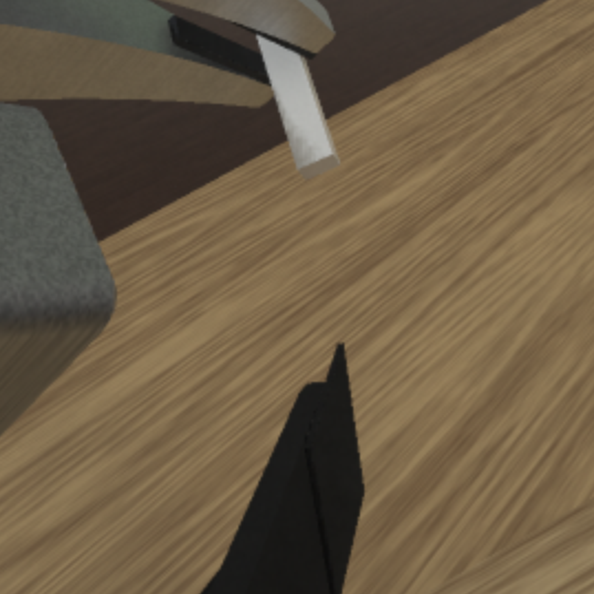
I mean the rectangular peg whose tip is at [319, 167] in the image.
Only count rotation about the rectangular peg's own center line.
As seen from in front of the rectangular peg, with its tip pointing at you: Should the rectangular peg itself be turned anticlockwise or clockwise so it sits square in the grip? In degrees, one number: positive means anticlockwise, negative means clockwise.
26

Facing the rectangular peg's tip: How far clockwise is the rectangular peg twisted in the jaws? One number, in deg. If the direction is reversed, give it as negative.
26

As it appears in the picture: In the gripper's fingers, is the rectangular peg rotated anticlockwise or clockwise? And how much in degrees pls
26 deg clockwise
